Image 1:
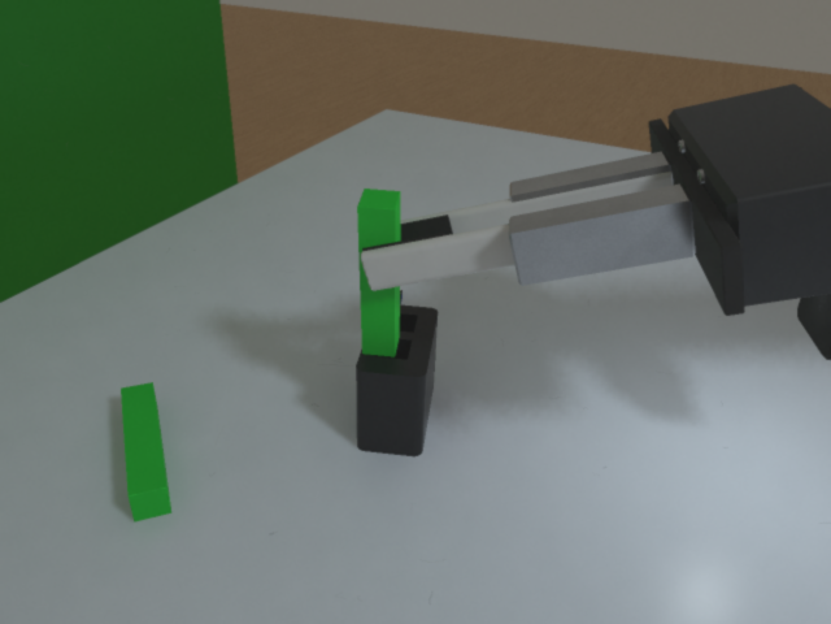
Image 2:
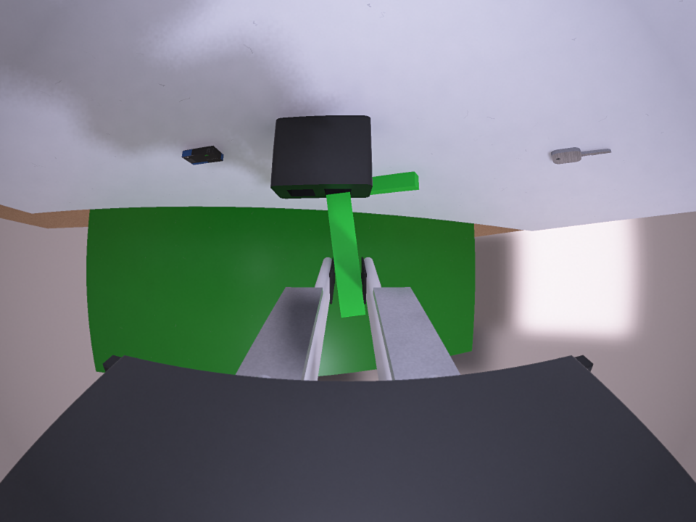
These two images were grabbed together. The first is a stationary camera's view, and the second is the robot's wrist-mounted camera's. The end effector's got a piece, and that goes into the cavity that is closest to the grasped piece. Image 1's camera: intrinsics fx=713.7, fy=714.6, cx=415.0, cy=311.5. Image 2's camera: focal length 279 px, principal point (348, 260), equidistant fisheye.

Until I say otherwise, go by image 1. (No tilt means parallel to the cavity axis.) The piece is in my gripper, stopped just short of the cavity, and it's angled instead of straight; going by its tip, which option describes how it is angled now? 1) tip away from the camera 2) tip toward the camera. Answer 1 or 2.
1

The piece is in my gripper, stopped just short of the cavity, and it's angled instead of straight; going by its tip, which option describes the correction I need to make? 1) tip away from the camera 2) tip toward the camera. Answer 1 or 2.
2

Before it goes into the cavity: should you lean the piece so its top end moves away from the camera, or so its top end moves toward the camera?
away

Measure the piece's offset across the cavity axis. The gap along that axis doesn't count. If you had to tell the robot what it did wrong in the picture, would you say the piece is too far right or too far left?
I'd say it's too far left.

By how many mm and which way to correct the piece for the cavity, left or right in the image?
5.3 mm right

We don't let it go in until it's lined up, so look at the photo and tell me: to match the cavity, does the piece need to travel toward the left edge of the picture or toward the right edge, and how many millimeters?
Toward the right edge, 5.3 mm
